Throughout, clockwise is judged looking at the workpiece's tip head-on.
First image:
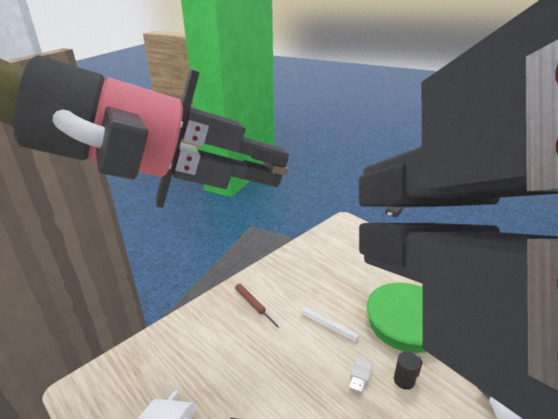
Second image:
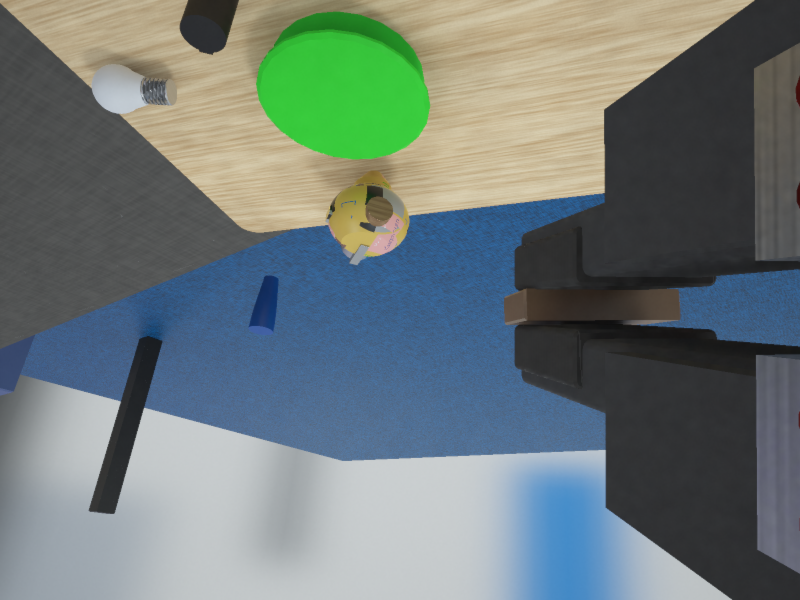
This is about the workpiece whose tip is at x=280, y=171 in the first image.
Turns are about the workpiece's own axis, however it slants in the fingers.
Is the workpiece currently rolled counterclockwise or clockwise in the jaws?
Counterclockwise
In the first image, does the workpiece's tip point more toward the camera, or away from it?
Toward
